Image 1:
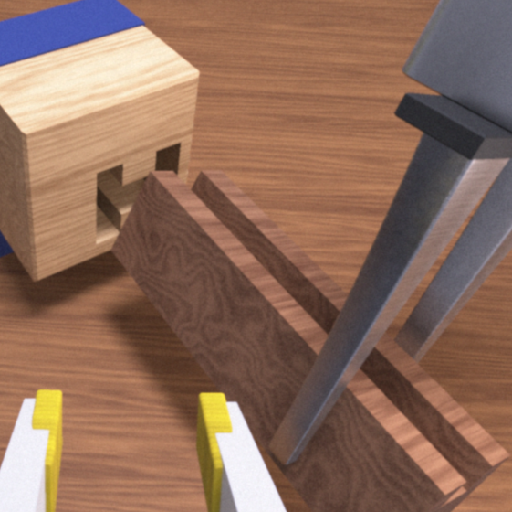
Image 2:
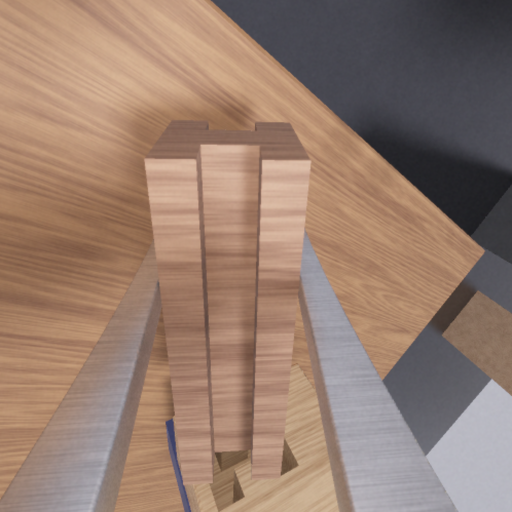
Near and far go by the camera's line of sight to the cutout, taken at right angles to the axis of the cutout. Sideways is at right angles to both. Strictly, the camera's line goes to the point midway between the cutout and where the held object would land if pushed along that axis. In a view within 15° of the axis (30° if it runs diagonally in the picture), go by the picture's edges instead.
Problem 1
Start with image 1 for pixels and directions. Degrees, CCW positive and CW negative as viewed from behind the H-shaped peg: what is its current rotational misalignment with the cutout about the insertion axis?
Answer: -23°
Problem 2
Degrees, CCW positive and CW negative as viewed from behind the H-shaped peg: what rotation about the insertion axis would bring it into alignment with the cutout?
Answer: 23°
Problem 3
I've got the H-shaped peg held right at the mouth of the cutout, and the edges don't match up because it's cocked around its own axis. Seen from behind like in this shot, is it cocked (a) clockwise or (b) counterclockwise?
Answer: a
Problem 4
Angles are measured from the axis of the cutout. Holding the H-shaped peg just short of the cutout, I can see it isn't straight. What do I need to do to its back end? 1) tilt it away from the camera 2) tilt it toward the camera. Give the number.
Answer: 2
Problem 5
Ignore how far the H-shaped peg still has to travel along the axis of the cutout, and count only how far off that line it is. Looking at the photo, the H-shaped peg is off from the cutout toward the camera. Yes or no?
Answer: No
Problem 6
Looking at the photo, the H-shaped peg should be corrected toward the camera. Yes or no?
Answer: Yes
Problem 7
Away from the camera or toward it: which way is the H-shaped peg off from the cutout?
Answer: away
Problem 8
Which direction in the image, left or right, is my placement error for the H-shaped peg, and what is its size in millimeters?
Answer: Right, 4.5 mm
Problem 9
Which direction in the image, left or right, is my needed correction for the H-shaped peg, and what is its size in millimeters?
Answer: Left, 4.5 mm
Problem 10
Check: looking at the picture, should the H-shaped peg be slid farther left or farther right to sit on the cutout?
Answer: Farther left
